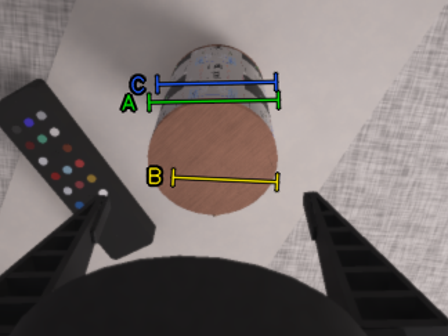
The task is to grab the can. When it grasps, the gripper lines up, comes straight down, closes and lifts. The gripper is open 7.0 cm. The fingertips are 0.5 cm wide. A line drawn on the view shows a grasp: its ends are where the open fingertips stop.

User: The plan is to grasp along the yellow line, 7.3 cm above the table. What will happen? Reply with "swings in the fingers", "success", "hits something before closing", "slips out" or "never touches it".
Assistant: slips out
